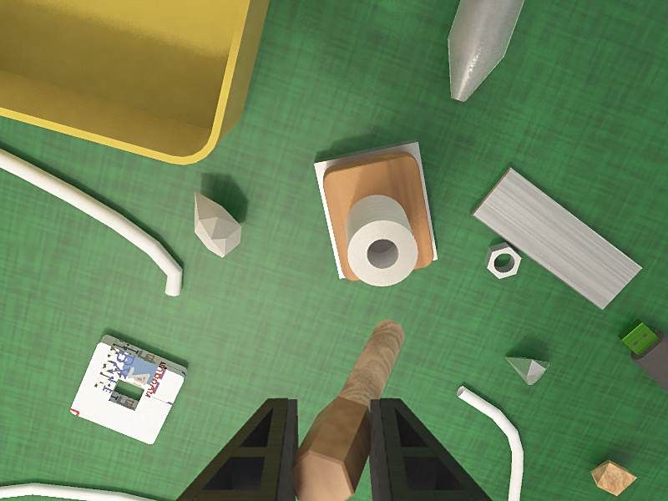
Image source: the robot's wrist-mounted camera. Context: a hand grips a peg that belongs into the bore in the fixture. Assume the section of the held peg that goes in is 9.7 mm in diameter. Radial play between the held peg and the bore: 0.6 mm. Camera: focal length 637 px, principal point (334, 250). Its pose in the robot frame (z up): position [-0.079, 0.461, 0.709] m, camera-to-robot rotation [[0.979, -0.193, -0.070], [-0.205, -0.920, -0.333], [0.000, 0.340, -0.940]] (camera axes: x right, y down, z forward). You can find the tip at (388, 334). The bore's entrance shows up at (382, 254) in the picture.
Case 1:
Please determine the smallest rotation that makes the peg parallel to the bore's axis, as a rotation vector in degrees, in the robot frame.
[7, 14, 0]
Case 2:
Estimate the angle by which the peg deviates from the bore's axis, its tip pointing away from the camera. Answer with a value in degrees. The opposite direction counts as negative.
7
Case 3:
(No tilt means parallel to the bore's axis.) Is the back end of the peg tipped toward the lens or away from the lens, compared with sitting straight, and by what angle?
Toward the lens, 7°
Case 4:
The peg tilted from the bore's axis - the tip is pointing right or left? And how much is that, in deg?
14 deg right
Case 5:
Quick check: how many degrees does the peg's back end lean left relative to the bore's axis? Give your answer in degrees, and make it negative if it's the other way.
14
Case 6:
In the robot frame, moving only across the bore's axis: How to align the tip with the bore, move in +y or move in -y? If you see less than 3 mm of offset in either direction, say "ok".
+y
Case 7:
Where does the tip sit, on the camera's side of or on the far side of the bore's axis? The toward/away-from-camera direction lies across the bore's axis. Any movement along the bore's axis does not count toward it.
far side
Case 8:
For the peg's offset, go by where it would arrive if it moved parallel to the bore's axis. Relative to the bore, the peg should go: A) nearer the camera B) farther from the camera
A
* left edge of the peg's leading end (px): (373, 335)
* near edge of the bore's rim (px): (379, 239)
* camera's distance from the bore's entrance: 22.1 cm
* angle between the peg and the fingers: 16 deg
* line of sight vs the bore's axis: 21 deg
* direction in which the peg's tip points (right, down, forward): [0.26, -0.27, 0.93]
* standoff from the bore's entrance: 29.8 mm
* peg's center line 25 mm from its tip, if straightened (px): (396, 376)
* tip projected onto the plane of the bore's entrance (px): (382, 295)
